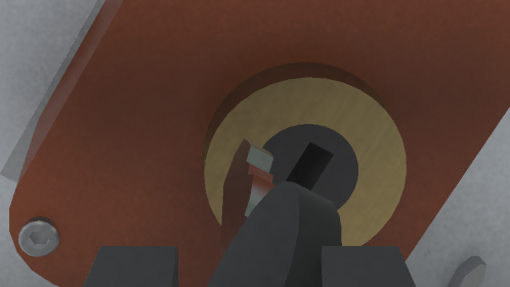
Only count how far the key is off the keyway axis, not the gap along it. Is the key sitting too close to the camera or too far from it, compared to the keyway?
Too close
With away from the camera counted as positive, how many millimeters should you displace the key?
9.3 mm
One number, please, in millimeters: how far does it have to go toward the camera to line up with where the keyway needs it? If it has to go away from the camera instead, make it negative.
-9.3 mm
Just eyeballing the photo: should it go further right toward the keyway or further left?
It should go further right.
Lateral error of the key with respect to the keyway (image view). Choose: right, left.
Left
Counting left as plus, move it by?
-5.7 mm
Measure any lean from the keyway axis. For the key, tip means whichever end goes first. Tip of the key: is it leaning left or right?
Right.
